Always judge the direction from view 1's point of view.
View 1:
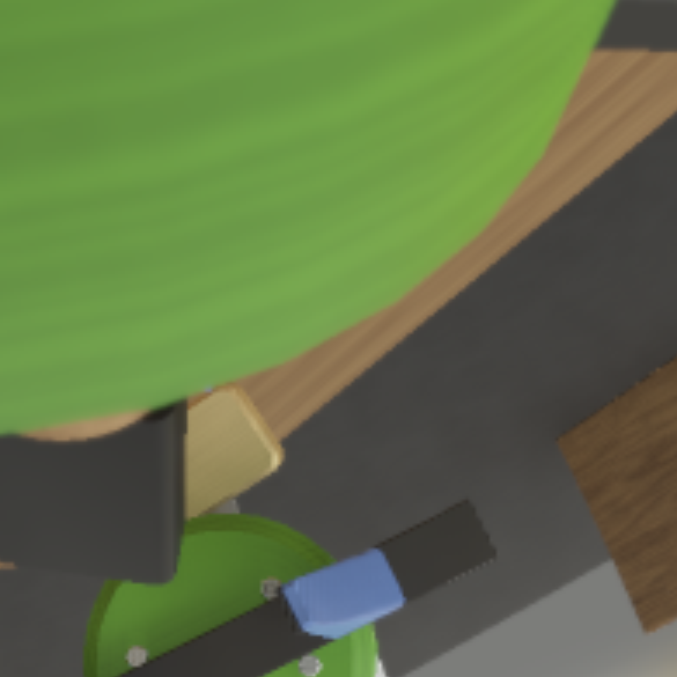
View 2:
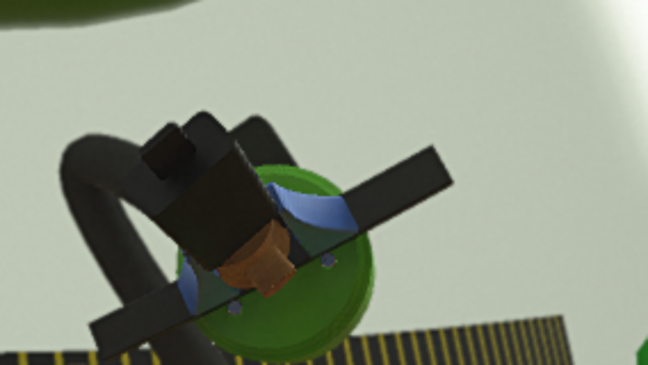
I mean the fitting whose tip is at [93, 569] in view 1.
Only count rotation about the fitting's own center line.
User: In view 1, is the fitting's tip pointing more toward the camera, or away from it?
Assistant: away
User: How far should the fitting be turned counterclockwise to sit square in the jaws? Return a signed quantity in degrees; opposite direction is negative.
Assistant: +15
